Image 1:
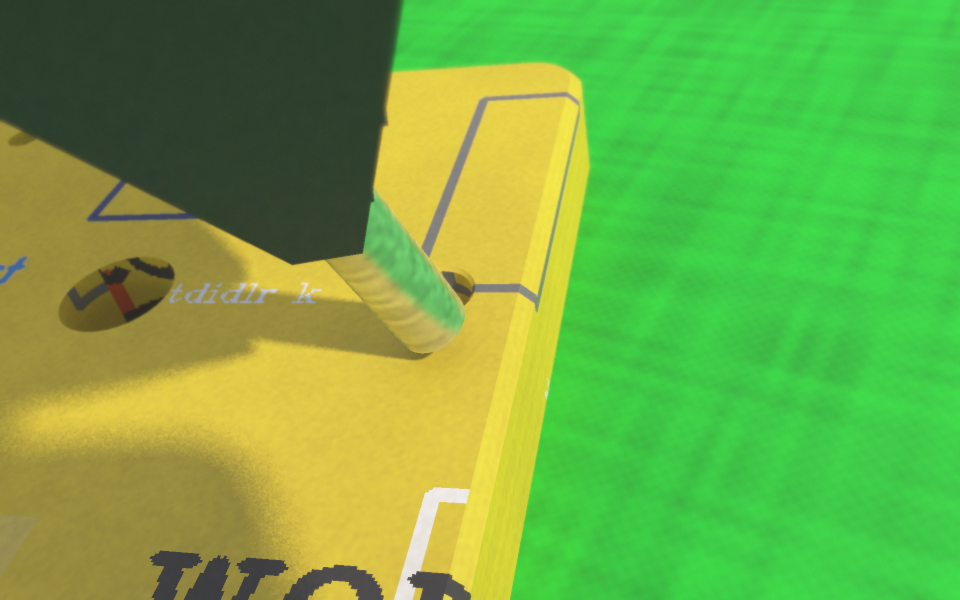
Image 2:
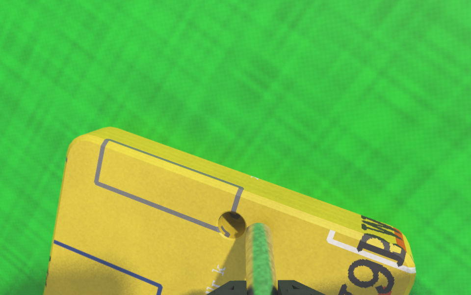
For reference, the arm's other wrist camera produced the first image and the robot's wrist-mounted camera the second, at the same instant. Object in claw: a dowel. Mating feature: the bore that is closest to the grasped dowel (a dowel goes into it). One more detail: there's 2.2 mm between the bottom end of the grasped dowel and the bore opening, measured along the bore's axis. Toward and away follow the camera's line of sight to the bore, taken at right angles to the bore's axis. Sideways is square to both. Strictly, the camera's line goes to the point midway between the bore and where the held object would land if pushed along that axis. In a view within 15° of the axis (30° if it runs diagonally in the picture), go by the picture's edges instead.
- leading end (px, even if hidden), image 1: (434, 325)
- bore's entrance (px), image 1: (433, 291)
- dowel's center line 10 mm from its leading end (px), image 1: (386, 268)
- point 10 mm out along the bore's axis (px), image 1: (413, 213)
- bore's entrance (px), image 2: (231, 225)
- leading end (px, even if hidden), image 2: (258, 231)
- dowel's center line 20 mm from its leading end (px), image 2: (261, 288)
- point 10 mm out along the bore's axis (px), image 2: (220, 241)
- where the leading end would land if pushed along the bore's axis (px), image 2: (259, 228)
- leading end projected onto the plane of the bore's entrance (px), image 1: (439, 342)
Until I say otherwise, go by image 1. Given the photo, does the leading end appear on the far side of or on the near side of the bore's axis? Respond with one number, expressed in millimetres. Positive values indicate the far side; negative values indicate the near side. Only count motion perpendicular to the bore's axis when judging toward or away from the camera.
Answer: -8
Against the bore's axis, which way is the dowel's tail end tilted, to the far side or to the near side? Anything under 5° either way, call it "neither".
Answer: near side
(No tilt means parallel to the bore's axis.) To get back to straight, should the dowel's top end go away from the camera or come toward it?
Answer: Away
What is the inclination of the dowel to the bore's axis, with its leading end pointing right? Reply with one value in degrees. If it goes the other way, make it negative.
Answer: 16
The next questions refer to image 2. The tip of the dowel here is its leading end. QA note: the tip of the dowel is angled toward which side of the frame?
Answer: Left
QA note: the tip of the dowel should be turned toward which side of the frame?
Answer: Right
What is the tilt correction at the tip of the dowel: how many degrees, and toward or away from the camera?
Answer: 7° away from the camera
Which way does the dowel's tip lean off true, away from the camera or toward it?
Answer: Toward
